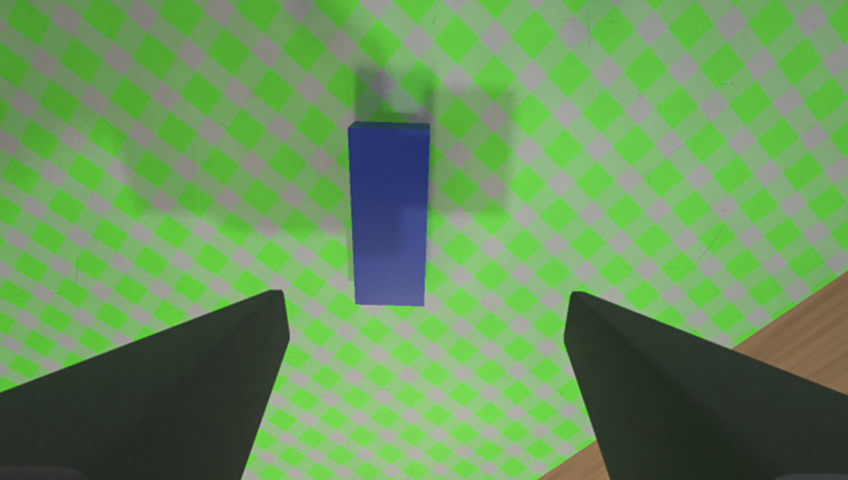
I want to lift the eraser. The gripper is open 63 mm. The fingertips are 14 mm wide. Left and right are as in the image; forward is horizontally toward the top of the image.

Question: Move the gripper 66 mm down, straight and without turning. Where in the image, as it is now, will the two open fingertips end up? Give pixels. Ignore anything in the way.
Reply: (341, 213) and (512, 214)

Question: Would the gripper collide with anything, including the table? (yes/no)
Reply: yes

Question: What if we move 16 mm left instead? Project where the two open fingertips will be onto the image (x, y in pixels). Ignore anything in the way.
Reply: (216, 313) and (495, 315)

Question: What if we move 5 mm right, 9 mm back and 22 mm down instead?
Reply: (334, 298) and (557, 300)

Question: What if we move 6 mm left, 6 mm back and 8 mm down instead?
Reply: (277, 315) and (530, 317)
